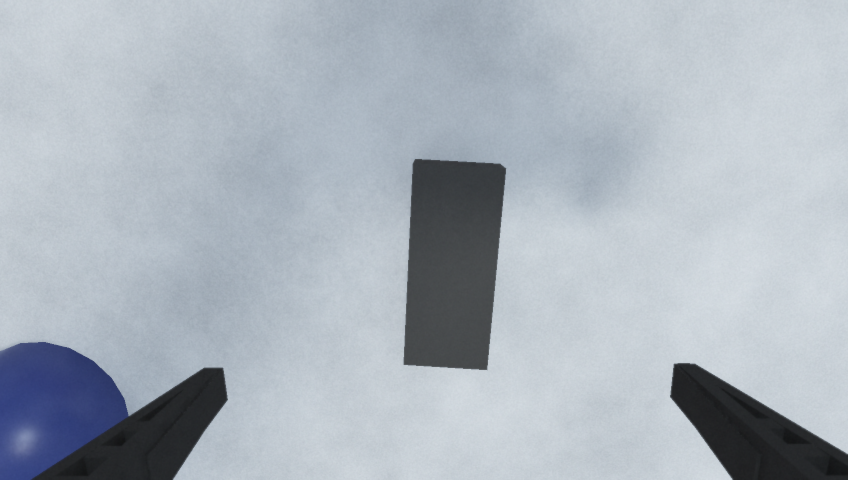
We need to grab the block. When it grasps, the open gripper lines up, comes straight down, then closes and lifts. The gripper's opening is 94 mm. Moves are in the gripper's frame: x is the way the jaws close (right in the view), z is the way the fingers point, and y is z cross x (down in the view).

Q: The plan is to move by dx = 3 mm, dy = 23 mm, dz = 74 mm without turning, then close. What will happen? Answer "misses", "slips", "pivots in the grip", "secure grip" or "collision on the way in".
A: secure grip

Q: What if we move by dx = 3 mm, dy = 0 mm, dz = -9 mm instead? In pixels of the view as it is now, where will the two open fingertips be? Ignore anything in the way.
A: [219, 408] and [708, 405]

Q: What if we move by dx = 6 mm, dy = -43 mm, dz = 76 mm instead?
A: [320, 154] and [597, 147]
